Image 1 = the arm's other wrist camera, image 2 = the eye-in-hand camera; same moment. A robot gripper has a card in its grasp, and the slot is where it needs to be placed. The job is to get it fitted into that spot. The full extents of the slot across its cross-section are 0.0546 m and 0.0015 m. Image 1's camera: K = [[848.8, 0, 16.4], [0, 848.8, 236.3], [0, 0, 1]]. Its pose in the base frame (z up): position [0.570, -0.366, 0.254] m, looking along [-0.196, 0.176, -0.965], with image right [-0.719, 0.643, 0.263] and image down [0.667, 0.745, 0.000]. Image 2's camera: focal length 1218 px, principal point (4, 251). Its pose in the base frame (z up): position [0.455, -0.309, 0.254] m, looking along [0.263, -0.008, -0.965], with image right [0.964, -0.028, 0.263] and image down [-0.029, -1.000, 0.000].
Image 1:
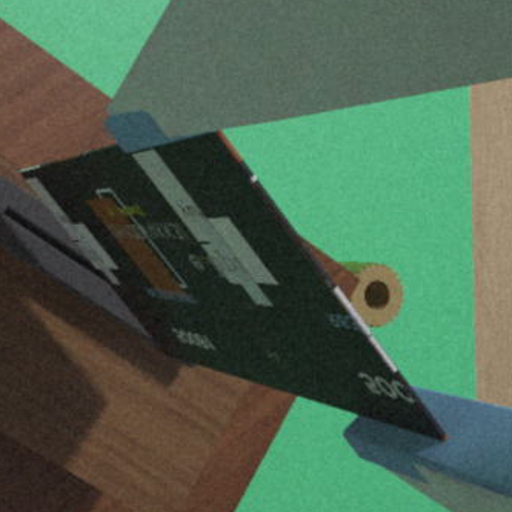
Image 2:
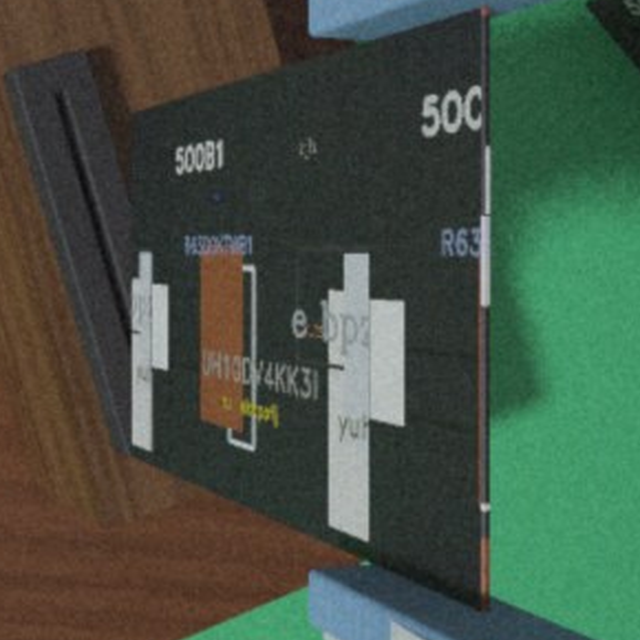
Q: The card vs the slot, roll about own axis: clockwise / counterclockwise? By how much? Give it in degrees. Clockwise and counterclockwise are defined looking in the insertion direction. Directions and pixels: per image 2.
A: 17° clockwise
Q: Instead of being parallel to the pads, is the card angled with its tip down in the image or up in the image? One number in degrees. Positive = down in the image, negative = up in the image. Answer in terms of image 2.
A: 0
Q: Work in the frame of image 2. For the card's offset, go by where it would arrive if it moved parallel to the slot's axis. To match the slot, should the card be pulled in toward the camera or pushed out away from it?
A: Pulled in
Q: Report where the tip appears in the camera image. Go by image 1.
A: (95, 264)
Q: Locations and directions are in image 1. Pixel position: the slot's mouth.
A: (100, 274)
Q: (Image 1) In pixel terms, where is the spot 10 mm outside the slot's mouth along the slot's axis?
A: (116, 276)
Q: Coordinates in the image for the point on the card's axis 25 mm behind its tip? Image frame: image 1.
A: (140, 268)
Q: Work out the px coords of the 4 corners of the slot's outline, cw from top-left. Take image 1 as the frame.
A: (10, 210), (189, 329), (186, 334), (7, 216)
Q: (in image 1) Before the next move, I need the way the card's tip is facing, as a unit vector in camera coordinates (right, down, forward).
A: [-0.26, 0.00, 0.96]
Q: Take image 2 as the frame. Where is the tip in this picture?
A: (134, 284)
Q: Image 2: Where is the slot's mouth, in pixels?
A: (107, 254)
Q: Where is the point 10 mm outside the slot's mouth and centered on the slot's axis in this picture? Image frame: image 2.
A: (130, 254)
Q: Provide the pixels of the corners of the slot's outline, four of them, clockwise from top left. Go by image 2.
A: (57, 98), (65, 96), (157, 406), (149, 409)
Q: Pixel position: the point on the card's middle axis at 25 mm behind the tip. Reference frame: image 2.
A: (200, 289)
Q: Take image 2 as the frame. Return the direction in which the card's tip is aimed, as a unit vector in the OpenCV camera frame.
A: [-0.26, 0.00, 0.96]
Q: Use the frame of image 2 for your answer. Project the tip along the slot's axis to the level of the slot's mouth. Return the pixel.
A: (117, 283)
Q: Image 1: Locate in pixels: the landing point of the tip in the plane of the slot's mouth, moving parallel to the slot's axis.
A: (83, 263)
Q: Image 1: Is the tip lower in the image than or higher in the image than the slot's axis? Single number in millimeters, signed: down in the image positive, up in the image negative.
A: -2
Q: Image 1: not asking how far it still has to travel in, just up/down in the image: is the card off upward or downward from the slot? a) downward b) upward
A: b
